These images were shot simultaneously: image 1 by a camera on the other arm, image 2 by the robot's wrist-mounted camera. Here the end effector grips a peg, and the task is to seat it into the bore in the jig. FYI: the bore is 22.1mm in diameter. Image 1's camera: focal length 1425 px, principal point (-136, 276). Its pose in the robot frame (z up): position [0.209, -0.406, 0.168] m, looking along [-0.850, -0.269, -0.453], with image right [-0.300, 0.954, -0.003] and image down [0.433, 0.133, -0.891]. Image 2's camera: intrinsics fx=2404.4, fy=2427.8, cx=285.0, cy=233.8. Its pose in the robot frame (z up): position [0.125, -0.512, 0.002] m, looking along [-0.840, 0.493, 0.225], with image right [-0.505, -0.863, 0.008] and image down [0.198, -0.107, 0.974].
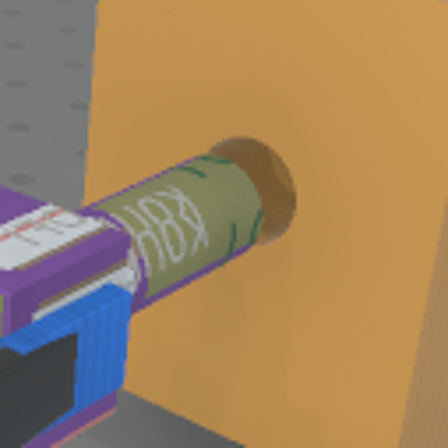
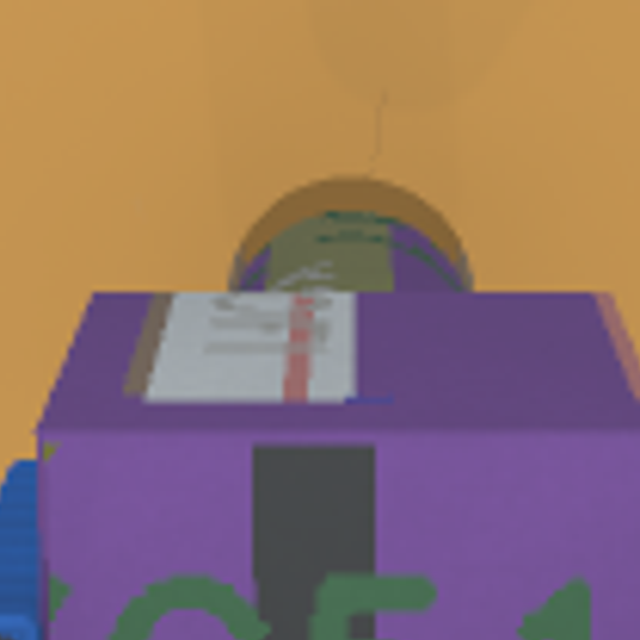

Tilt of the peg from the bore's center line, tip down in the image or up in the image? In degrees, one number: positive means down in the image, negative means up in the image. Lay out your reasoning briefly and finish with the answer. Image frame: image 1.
Tip at (221, 204)
50 mm back along its center line: (54, 288)
If it were straight, that would be at (54, 288)
The difference has a component of 0.0 px up in the image
At about 5.91 px/mm, that's 0.0 / 5.91 = 0.0 mm
Its rear end leans asin(0.0 / 50) = 0° that way
Answer: 0
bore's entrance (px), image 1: (245, 191)
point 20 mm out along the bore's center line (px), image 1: (186, 221)
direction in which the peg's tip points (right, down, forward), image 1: [0.72, -0.32, 0.61]
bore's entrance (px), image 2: (350, 299)
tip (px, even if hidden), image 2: (350, 324)
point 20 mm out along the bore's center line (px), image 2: (350, 361)
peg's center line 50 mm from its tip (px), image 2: (351, 526)
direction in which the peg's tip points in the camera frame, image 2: [0.03, -0.23, 0.97]
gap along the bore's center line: 8.5 mm
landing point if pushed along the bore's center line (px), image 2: (350, 299)
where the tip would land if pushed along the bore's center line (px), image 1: (245, 191)
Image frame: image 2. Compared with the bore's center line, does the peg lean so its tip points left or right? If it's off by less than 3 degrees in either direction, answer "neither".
neither
